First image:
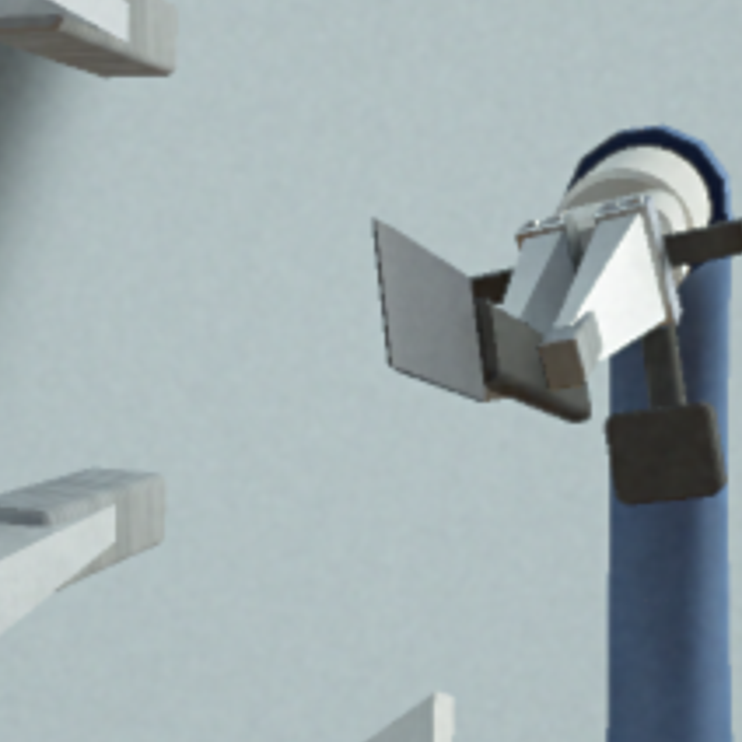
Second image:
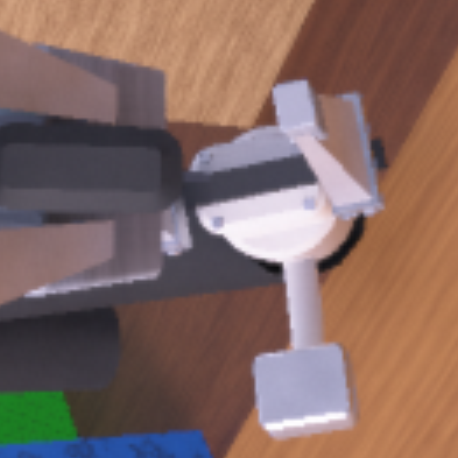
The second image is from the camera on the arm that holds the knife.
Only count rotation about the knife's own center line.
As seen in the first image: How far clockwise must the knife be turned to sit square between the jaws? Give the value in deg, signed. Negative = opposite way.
0.0
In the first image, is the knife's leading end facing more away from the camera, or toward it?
toward
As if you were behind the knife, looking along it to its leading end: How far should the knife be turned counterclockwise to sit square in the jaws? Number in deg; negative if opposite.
0.0
